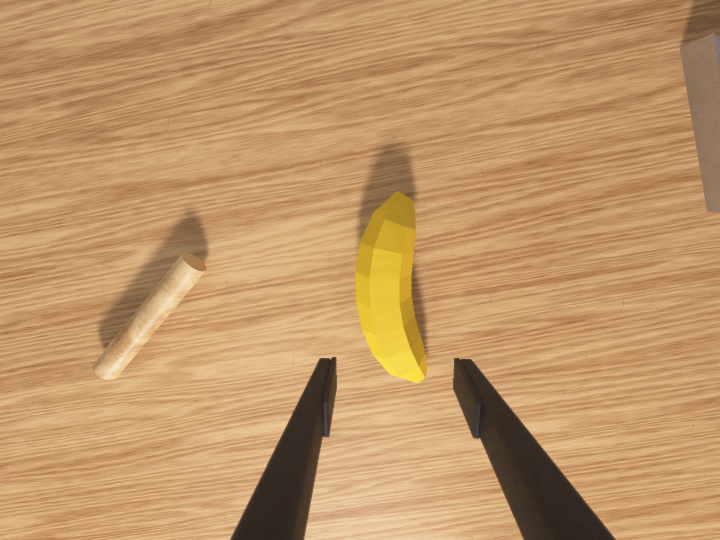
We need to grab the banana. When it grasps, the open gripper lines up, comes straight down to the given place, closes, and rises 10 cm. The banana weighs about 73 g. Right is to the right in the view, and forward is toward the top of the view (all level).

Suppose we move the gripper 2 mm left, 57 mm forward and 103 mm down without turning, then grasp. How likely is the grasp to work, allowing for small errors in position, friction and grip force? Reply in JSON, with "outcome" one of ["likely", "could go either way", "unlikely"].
{"outcome": "could go either way"}
